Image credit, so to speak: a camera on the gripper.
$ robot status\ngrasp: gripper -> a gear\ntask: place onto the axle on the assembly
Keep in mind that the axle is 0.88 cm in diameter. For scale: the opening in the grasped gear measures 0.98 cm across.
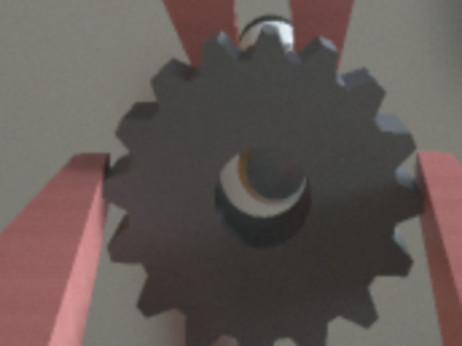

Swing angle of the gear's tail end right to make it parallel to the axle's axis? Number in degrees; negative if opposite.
0
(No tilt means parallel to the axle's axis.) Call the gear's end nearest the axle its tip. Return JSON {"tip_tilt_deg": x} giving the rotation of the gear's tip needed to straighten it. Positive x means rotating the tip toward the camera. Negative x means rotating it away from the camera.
{"tip_tilt_deg": 3}
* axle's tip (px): (276, 168)
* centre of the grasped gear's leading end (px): (263, 171)
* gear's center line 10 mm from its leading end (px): (262, 197)
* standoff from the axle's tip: 0.9 mm
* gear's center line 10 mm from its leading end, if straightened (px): (263, 201)
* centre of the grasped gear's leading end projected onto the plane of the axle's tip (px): (263, 169)
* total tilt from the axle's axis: 3 deg
